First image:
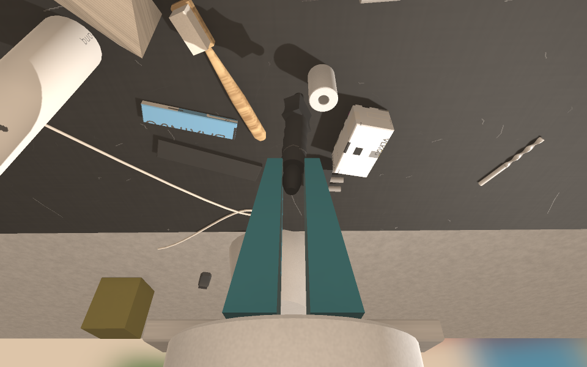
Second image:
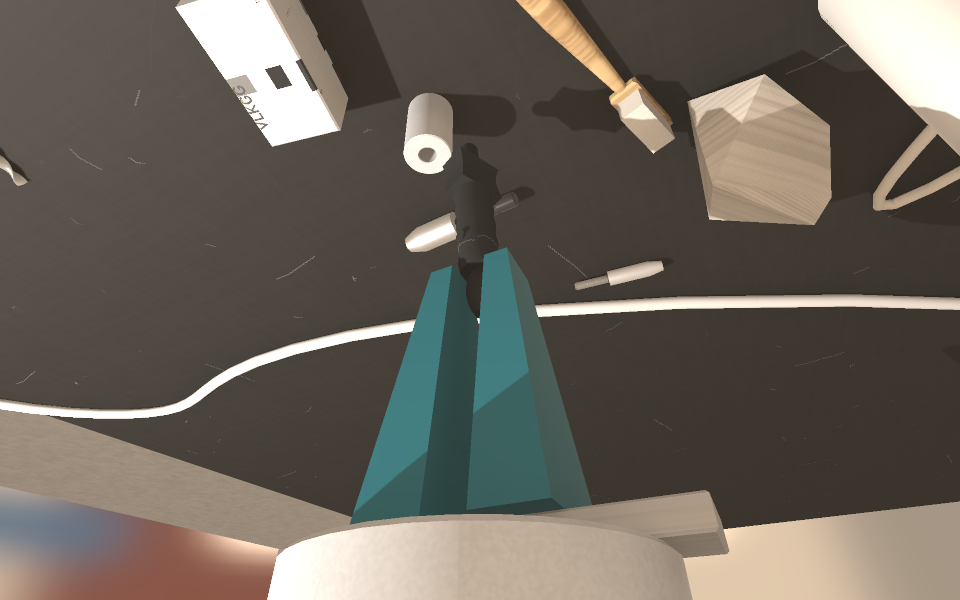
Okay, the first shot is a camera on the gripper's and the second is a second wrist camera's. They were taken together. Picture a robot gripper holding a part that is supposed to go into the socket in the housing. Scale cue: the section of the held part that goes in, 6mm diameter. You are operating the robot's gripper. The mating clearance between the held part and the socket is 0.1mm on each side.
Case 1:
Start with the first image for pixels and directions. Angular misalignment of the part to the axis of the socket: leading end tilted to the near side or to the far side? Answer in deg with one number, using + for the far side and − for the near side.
+1

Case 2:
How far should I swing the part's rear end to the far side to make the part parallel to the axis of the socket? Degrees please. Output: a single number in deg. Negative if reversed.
+1

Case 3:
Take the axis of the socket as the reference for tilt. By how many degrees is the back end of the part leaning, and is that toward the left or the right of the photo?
3°, toward the left.

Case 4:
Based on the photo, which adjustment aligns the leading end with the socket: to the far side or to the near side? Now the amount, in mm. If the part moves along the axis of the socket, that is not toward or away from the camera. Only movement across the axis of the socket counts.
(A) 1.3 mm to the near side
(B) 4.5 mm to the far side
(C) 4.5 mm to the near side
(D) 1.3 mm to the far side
B

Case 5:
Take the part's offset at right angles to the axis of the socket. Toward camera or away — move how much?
4.5 mm away from the camera.
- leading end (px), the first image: (298, 97)
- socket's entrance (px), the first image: (323, 100)
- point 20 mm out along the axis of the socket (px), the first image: (325, 122)
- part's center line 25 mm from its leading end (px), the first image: (296, 125)
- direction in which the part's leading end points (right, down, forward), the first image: [0.06, -0.76, 0.65]
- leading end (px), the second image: (468, 150)
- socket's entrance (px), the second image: (427, 155)
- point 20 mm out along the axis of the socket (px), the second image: (425, 194)
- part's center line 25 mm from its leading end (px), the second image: (473, 199)
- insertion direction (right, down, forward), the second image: [-0.02, -0.80, 0.59]
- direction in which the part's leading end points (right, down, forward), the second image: [-0.07, -0.79, 0.61]
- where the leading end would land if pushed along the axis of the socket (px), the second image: (468, 146)
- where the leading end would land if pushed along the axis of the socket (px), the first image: (298, 95)
